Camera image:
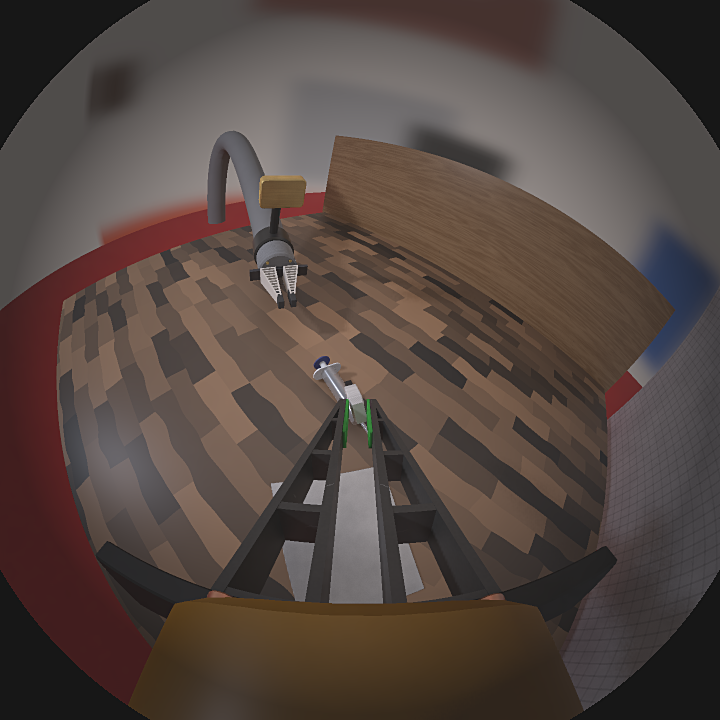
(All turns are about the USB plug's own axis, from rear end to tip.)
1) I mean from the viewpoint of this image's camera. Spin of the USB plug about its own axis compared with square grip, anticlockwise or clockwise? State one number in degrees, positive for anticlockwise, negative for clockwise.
14
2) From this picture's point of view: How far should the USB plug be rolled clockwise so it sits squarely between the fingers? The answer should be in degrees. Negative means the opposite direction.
14
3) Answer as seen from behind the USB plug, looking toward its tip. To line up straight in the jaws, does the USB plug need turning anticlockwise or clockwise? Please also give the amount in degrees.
14° clockwise
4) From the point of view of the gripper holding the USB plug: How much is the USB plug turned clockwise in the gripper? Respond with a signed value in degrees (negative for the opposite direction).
-14
